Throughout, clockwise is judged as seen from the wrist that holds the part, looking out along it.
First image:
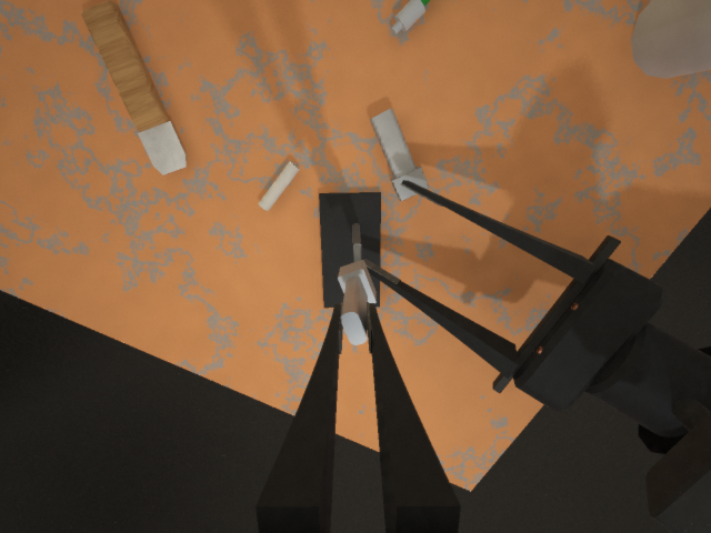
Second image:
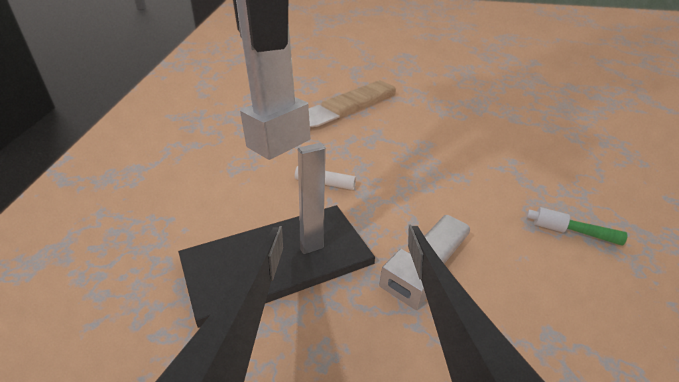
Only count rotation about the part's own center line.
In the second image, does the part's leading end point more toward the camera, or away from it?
away
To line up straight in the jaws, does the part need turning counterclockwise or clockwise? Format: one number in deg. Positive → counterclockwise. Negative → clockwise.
-20
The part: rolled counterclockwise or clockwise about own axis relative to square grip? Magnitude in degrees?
counterclockwise, 20°
